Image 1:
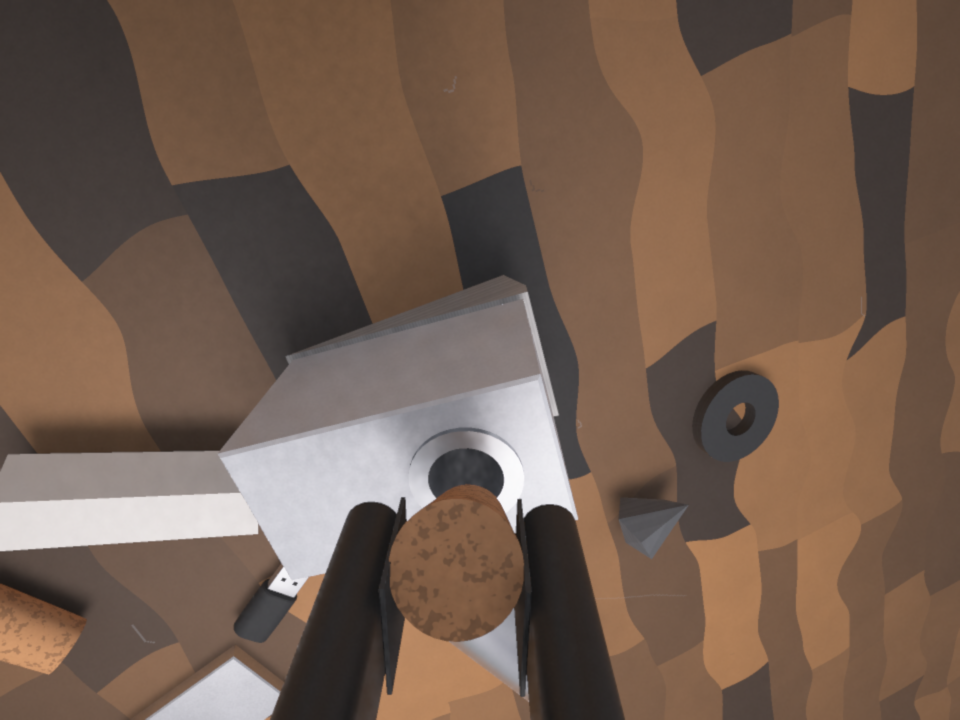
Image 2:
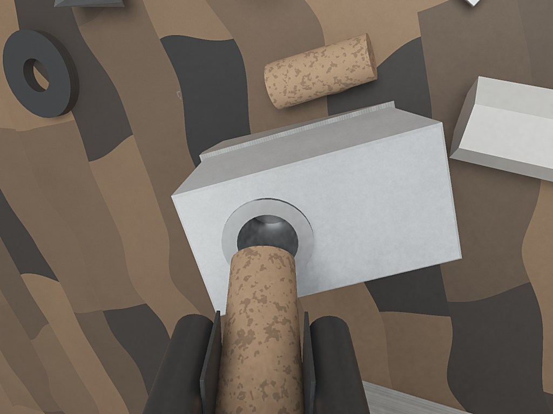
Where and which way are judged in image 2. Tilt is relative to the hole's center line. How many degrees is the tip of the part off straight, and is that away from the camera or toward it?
33°, toward the camera

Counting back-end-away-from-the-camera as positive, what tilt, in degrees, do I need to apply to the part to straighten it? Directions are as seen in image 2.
-33 degrees

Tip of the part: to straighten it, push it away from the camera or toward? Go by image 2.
Away

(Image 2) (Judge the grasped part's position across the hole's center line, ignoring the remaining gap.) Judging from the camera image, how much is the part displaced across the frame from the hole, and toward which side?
0.9 mm toward the left

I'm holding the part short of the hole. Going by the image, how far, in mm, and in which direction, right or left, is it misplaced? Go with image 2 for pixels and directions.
0.9 mm, left

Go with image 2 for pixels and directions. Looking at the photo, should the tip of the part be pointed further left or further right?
It should be pointed further right.

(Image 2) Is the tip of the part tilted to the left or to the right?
The tip is tilted to the left.

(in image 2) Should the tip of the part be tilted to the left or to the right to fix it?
The tip should be tilted to the right.

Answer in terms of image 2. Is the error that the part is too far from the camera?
No
